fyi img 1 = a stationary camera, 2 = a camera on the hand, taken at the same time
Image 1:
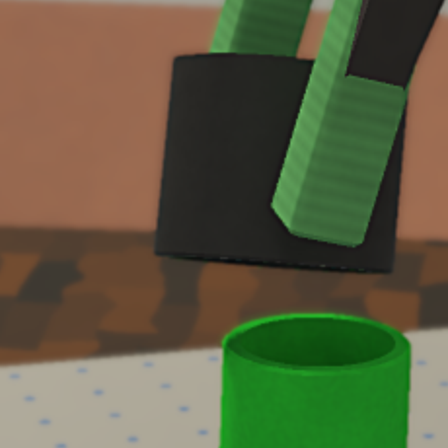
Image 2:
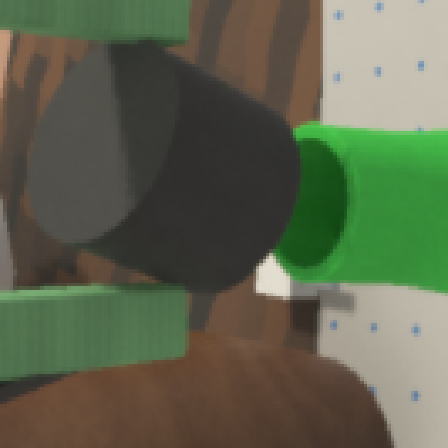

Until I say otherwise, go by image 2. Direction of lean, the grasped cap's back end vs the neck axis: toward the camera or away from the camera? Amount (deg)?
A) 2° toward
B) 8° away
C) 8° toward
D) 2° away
C

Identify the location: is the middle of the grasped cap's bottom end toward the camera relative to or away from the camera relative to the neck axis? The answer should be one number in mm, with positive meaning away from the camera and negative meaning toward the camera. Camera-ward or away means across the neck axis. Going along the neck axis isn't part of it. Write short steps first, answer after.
Image 2: leading end at (226, 199), neck at (306, 203)
Image 1: leading end at (273, 265), neck at (317, 341)
Let g be the gap along the axis, d the offset away from image 2's camera, and s the offset downward in image 2
s ≈ 0.1 mm
In image 2 it looks 9.0 mm out along the axis: 0.79 g + 0.61 d = 9.0
In image 1 it looks -4.4 mm across the axis (right is positive): -0.97 d + 0.26 s = -4.4
Solving: g = 7.9 mm, d = 4.6 mm
Final answer: 4.6

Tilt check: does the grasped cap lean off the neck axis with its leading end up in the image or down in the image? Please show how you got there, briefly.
Leading end at (226, 199)
10 mm back along its center line: (161, 168)
If it were straight, that would be at (149, 194)
The difference has a component of 27.2 px up in the image
At about 9.3 px/mm, that's 27.2 / 9.3 = 2.9 mm
Its back end leans asin(2.9 / 10) = 17° that way, so its leading end points down in the image
Final answer: down
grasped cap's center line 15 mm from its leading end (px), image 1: (288, 108)
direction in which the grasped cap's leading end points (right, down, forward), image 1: [-0.07, 0.99, -0.14]
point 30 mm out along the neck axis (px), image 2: (69, 189)
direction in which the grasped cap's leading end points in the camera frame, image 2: [0.61, 0.28, 0.74]
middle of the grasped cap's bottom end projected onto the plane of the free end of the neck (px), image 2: (282, 202)
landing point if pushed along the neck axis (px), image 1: (270, 344)
